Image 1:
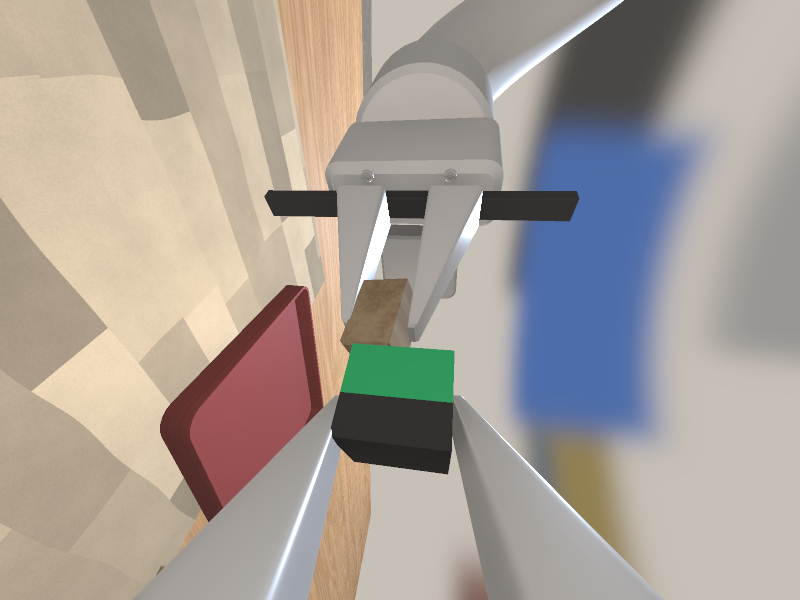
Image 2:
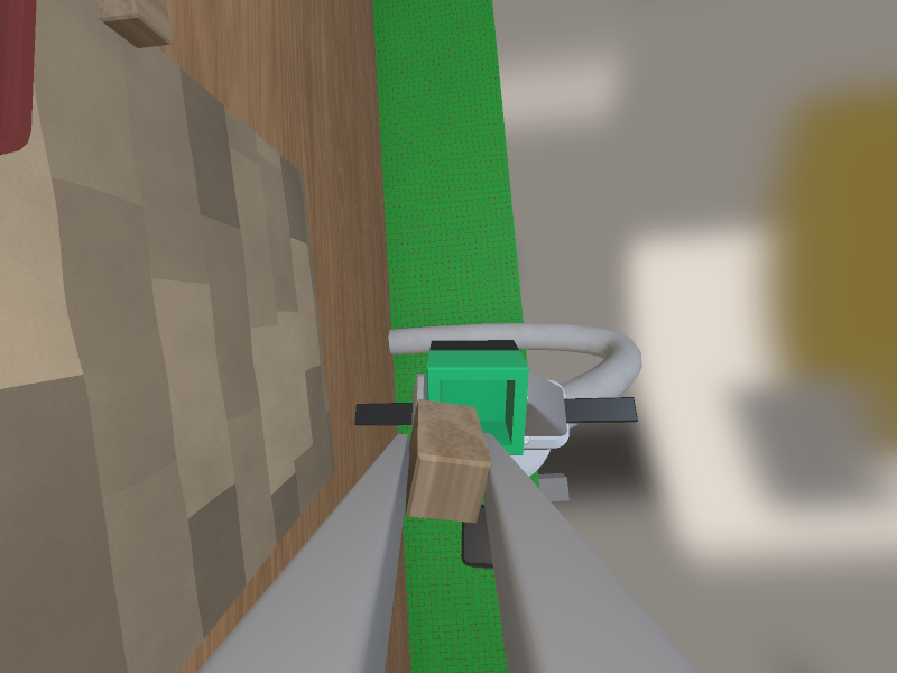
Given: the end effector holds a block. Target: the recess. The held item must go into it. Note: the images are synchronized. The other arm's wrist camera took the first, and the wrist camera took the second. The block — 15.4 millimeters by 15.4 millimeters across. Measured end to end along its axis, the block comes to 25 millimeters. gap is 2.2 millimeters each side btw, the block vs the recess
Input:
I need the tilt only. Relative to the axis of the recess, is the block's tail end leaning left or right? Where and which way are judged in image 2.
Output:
Right

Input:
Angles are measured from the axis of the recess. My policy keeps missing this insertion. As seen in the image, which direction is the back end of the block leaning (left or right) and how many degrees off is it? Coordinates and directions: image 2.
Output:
Right, 5.1 degrees

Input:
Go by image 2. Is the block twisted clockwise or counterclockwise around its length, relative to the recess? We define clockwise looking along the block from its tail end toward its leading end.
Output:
Clockwise

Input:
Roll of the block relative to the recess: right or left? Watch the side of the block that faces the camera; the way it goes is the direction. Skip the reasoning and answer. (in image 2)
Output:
Right

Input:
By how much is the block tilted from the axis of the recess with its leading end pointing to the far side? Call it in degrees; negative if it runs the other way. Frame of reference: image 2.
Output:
0.2

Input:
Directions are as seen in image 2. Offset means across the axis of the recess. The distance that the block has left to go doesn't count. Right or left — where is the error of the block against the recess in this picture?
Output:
Left

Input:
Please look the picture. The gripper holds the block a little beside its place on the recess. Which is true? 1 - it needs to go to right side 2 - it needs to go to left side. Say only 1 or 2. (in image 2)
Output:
1

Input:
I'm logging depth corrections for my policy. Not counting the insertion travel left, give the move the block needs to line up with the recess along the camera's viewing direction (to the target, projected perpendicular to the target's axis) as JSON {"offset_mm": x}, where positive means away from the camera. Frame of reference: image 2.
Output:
{"offset_mm": -3}

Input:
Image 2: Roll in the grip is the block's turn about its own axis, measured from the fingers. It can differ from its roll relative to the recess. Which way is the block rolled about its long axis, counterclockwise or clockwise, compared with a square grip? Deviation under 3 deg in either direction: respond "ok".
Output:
Clockwise
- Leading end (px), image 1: [372, 358]
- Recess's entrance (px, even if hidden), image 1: [406, 368]
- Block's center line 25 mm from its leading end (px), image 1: [392, 293]
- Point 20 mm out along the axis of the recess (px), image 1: [413, 313]
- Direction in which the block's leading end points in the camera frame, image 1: [-0.22, 0.77, -0.59]
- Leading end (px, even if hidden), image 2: [441, 426]
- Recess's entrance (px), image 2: [476, 413]
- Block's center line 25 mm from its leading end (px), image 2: [448, 491]
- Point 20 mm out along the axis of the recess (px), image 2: [483, 460]
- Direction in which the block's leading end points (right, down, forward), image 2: [-0.08, -0.29, 0.95]
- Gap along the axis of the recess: 1 mm
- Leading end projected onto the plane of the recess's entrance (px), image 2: [441, 424]
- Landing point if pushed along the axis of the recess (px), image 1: [372, 360]

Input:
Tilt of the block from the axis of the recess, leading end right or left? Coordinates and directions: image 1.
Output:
Left

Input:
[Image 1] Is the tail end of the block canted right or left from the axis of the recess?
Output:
Right
